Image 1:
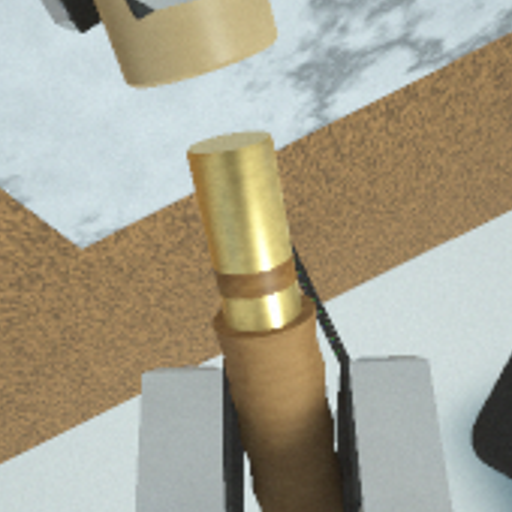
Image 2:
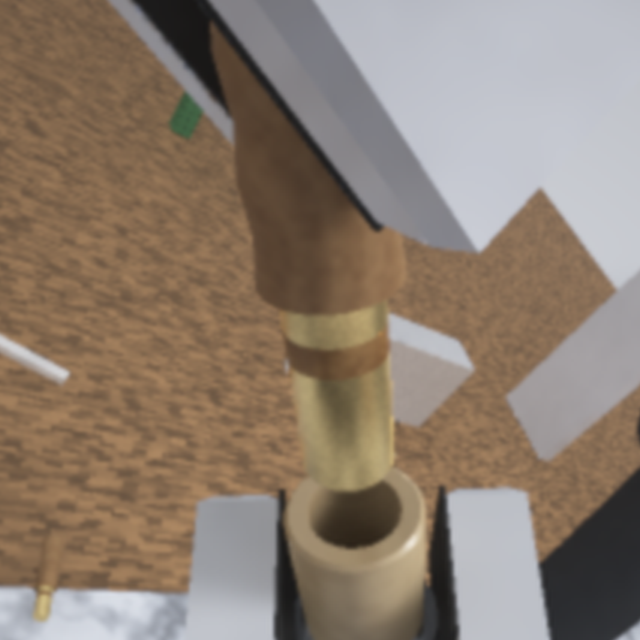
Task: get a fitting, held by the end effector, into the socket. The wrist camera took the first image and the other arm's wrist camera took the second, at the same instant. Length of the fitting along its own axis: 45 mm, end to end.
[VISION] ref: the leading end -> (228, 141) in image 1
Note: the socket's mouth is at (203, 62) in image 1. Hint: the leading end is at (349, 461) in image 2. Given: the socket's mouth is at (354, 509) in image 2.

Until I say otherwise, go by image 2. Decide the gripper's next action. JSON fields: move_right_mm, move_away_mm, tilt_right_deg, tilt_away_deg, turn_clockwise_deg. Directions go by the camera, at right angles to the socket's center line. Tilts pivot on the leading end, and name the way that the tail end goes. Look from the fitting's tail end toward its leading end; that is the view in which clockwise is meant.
{"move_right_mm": 0.0, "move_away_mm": 0.0, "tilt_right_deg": 0, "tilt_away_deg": -7, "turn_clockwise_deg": 0}
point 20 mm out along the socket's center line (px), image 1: (275, 289)
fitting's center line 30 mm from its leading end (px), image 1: (289, 438)
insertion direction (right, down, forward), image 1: [-0.26, -0.80, -0.54]
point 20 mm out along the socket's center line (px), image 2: (334, 316)
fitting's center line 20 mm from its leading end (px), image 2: (323, 208)
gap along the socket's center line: 6.2 mm
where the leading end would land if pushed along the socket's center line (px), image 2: (354, 510)
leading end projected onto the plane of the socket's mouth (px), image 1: (203, 62)
